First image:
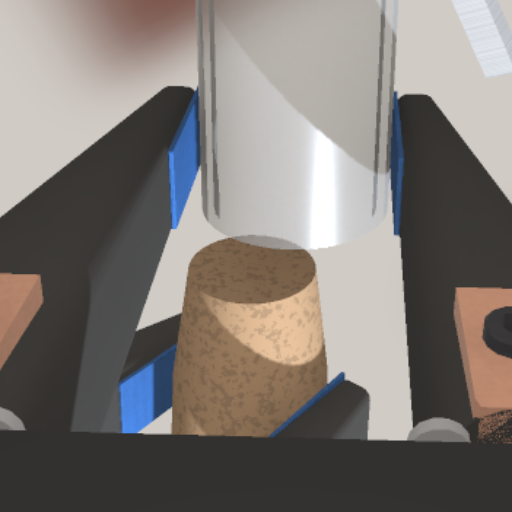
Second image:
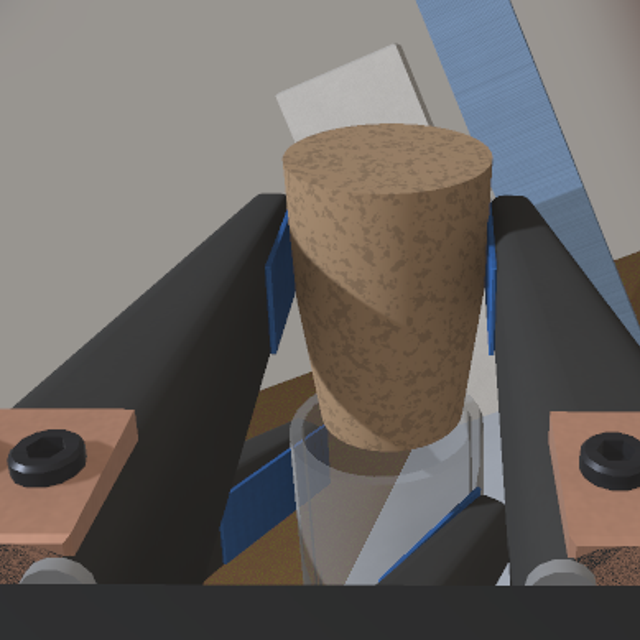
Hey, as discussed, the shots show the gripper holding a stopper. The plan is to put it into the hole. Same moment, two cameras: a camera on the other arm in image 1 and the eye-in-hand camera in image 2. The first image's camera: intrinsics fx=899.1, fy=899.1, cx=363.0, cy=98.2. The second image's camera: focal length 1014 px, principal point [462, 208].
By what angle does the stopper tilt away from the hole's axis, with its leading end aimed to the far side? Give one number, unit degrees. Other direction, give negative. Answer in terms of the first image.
-1.0
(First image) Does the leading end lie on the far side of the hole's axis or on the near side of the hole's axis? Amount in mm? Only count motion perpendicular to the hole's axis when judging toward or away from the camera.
Near side, 7 mm
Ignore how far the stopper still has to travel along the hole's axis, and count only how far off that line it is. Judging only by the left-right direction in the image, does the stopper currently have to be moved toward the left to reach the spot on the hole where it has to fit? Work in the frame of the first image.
No
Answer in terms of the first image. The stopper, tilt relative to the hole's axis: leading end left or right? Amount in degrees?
Right, 1.1°
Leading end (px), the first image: [252, 267]
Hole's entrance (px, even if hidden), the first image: [295, 202]
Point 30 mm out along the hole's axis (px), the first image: [294, 338]
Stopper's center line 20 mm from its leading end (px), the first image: [251, 357]
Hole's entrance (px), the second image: [386, 423]
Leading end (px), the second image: [392, 409]
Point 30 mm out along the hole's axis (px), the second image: [379, 272]
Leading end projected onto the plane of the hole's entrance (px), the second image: [394, 458]
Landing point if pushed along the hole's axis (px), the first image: [252, 220]
